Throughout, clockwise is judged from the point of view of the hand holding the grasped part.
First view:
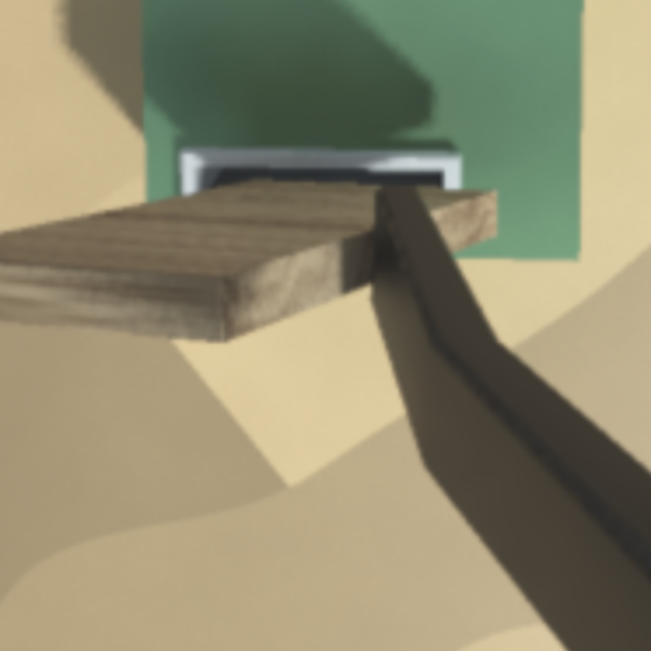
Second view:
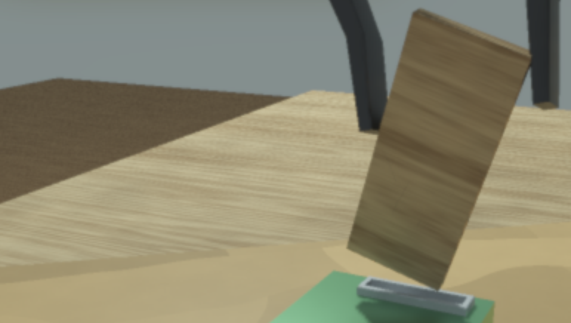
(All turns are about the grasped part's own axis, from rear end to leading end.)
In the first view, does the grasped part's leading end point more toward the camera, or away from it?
Away
